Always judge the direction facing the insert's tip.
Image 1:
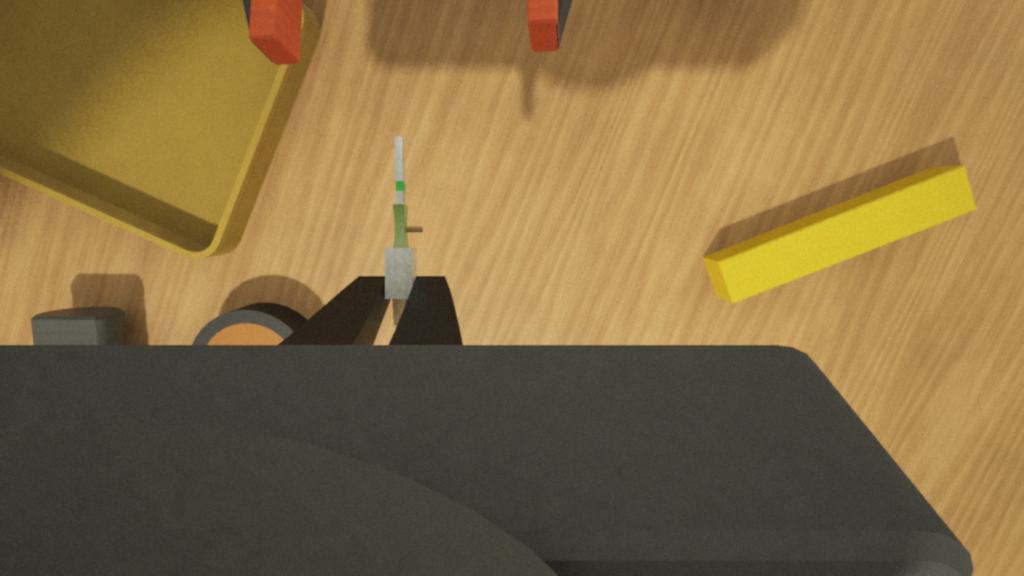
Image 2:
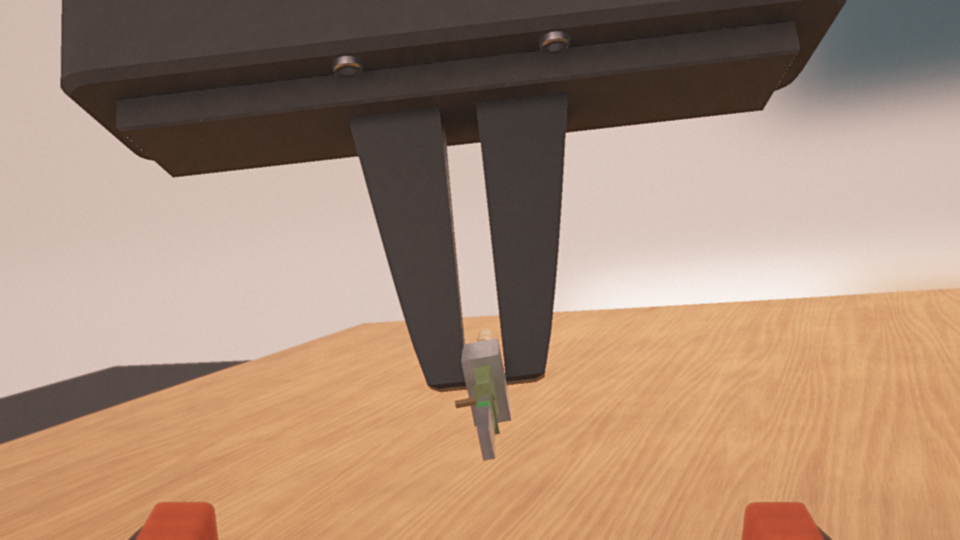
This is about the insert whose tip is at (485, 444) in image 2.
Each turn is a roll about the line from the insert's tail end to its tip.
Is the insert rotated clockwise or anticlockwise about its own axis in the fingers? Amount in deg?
Anticlockwise, 4 deg
